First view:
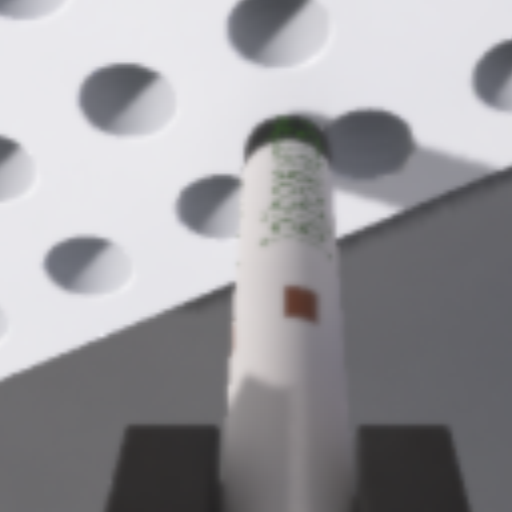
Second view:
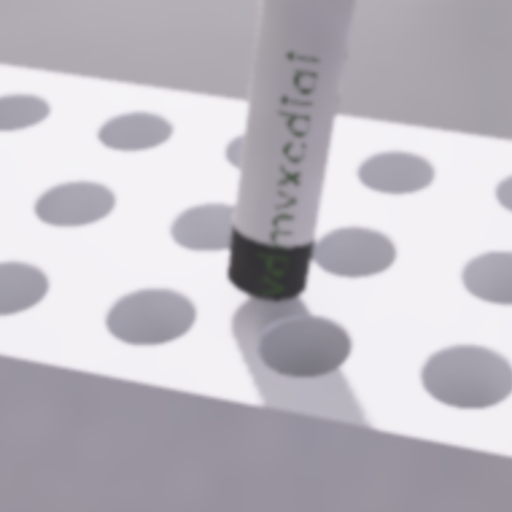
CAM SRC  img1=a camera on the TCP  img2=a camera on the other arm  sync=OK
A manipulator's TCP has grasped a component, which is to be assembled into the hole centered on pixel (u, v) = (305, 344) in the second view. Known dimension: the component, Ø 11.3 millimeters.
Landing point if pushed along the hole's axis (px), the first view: (286, 135)
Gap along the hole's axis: 3.2 mm
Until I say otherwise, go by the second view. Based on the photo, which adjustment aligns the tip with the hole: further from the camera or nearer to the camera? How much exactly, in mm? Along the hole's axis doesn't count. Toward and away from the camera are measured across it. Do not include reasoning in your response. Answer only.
Nearer, 9.7 mm
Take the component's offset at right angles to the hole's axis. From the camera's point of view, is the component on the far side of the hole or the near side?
The far side
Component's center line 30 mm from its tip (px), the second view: (298, 64)
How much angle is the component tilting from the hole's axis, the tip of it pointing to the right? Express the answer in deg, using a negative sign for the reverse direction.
-12
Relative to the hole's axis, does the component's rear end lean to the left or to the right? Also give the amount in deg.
Right, 12°
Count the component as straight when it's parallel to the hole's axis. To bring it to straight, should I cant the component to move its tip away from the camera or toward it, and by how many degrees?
Tip away from the camera, 10°
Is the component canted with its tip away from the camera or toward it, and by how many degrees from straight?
Tip toward the camera, 10°
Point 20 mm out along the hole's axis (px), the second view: (298, 217)
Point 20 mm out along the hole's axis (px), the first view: (376, 254)
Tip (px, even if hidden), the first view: (287, 151)
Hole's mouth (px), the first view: (366, 146)
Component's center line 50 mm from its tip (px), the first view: (287, 377)
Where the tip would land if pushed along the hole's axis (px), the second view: (267, 303)
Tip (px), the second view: (266, 284)
